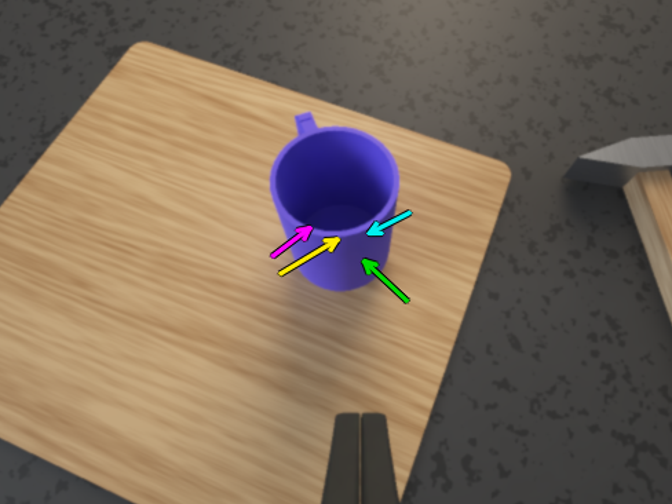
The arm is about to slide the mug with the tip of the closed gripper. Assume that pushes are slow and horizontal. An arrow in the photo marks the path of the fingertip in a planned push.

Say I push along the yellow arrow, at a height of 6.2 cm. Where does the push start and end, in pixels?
From (280, 273) to (337, 239)

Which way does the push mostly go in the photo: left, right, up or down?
right

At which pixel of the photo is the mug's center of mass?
(336, 215)

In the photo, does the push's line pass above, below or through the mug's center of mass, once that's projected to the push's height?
Below it

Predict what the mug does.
It slides, and turns counterclockwise by about 20° (seen from above).
